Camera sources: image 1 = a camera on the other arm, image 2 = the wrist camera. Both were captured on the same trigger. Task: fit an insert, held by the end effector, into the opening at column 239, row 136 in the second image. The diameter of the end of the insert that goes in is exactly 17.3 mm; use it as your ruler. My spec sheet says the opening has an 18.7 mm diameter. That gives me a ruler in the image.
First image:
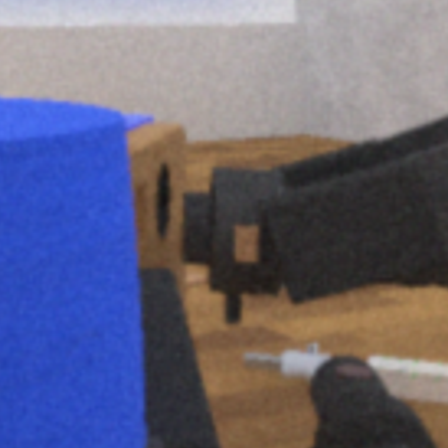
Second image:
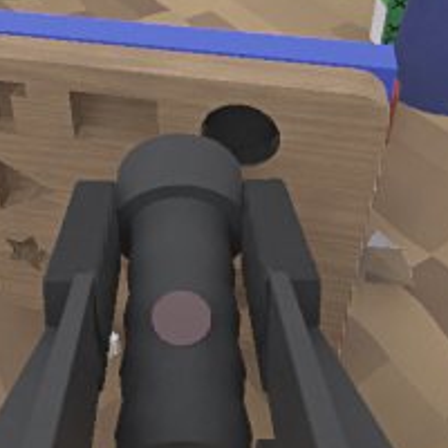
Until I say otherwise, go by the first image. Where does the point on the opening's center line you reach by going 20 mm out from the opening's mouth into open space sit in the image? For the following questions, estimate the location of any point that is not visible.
(244, 204)
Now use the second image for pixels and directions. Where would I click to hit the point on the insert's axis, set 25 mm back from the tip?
(180, 245)
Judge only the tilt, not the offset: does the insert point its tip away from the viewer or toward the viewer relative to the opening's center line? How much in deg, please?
0°
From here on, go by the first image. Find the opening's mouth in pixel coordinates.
(163, 200)
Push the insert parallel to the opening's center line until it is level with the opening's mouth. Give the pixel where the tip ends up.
(152, 225)
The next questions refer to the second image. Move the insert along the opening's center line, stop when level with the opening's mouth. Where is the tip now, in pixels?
(184, 141)
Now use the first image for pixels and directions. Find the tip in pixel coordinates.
(183, 227)
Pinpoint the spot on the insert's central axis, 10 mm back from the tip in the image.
(226, 230)
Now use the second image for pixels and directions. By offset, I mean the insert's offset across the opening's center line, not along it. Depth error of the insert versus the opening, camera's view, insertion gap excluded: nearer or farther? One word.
farther
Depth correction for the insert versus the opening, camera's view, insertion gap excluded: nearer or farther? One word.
nearer
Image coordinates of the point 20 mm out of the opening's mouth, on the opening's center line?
(229, 194)
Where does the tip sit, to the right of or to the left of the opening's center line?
left
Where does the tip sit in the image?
(179, 160)
